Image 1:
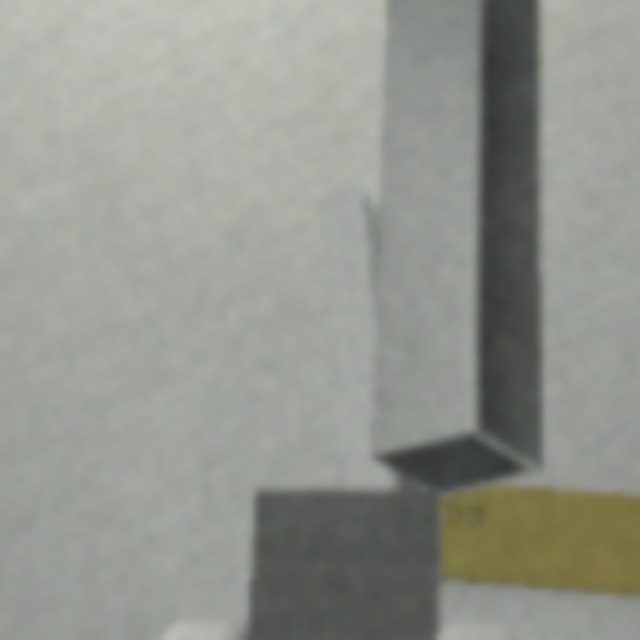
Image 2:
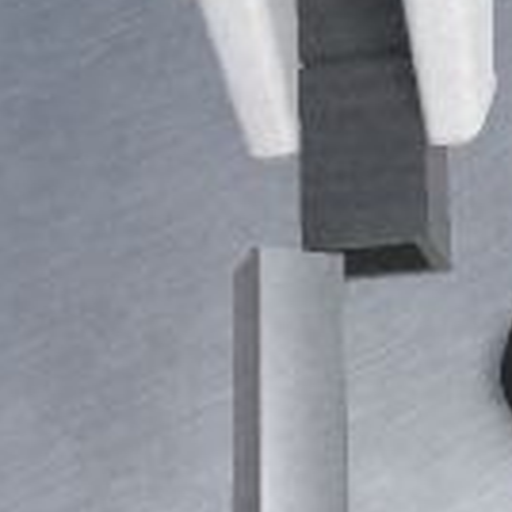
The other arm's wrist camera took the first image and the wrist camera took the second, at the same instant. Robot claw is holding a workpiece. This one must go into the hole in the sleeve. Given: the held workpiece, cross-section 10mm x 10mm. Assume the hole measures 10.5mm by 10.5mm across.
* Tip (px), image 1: (457, 464)
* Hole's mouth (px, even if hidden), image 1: (351, 526)
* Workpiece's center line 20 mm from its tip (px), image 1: (460, 232)
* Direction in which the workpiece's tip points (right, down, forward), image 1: [-0.01, 0.87, -0.50]
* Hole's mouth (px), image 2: (378, 259)
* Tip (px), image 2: (288, 265)
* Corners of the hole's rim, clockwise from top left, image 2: (321, 251), (415, 242), (433, 268), (344, 276)
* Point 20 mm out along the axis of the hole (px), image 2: (383, 435)
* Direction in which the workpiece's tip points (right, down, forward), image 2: [-0.02, -0.96, 0.29]
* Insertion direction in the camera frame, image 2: [-0.03, -0.96, 0.26]
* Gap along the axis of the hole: 2 mm
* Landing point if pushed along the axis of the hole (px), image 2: (288, 247)
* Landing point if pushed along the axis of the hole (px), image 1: (457, 488)

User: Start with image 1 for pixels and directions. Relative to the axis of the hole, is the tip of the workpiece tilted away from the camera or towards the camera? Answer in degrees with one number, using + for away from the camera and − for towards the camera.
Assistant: 2

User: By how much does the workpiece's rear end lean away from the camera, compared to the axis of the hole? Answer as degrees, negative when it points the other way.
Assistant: -2

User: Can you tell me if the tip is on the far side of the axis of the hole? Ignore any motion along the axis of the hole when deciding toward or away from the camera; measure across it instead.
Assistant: No

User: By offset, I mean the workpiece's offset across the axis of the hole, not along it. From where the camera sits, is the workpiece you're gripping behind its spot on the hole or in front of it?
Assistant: In front

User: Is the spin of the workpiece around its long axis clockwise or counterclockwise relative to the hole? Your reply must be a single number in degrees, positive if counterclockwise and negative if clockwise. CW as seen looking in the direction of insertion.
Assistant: -33

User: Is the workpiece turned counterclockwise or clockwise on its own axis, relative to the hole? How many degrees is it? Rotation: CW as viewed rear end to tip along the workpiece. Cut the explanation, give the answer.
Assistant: 33° clockwise
